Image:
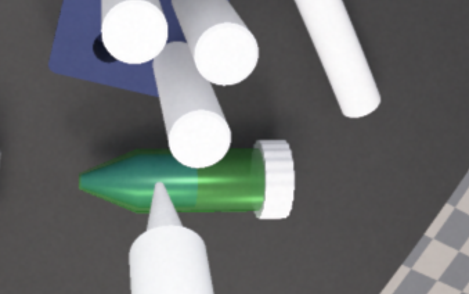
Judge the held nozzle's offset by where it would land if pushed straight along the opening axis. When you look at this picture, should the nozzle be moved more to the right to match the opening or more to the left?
left

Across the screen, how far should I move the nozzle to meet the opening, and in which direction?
10.4 mm to the left

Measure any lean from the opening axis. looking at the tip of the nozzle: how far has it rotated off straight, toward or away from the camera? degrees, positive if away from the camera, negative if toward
-9.7°

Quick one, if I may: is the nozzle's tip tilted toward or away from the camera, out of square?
Toward

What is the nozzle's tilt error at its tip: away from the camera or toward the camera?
The tip is off by 9.7° toward the camera.

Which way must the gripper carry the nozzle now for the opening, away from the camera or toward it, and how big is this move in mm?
Toward the camera, 10.4 mm.

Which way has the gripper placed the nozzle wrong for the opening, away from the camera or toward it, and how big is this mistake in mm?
Away from the camera, 10.4 mm.

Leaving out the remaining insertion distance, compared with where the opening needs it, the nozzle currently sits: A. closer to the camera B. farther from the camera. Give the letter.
B
